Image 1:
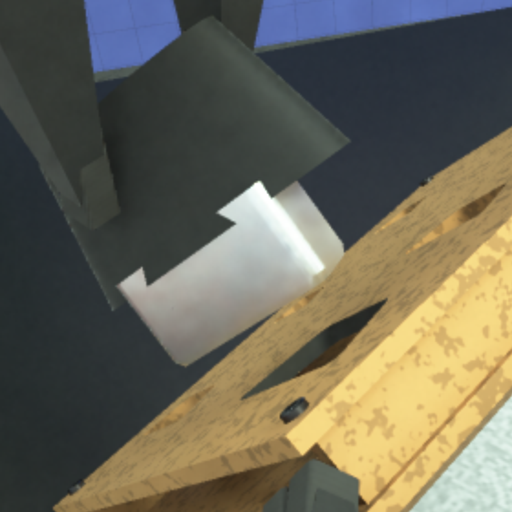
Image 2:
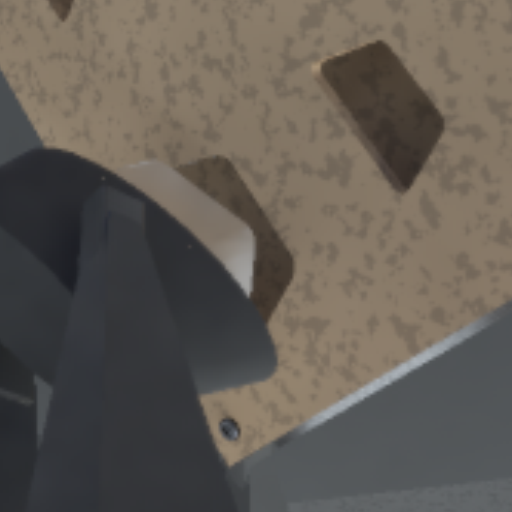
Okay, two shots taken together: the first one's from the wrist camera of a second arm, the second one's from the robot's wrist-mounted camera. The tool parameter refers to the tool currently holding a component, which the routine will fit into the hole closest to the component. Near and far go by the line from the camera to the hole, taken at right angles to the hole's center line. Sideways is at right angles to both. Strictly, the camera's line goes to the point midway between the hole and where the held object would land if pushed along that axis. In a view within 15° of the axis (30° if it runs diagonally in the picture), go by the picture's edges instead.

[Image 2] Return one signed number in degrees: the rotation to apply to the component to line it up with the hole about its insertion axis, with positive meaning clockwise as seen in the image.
22
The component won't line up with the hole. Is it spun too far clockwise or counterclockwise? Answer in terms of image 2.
It's spun 22° too far counterclockwise.
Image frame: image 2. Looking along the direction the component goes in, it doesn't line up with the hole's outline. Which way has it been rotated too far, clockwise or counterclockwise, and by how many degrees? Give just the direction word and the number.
counterclockwise 22
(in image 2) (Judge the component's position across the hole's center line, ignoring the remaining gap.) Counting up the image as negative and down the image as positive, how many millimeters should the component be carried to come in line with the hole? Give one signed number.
+2.3 mm
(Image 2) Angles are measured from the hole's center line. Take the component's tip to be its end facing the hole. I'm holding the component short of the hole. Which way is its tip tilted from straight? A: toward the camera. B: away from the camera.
B
